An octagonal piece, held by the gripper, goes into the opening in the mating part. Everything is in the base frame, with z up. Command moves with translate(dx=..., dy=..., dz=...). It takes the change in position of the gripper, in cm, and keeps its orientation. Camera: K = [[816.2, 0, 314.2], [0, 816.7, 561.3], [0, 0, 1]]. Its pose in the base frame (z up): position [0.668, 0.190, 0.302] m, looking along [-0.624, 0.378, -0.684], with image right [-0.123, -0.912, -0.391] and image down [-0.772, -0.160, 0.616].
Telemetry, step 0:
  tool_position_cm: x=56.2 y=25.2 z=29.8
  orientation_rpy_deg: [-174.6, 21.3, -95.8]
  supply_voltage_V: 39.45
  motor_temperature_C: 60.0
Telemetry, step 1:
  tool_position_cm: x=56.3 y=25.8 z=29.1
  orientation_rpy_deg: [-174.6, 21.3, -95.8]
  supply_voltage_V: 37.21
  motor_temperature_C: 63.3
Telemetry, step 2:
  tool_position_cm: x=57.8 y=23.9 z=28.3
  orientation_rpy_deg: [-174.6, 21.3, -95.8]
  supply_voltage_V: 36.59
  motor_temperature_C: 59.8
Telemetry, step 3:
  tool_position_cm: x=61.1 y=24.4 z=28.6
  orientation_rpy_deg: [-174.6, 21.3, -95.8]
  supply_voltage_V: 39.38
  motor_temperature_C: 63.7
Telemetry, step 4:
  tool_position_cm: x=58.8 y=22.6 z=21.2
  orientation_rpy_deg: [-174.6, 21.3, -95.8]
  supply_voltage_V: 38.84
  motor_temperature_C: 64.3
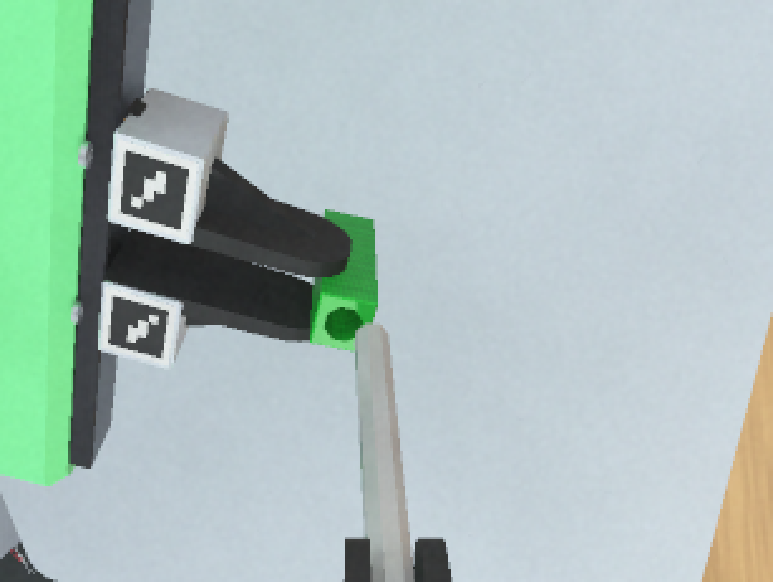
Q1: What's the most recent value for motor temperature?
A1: 64.3 C
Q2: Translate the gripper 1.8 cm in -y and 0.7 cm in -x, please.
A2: translate(dx=-0.7, dy=-1.8, dz=0.0)
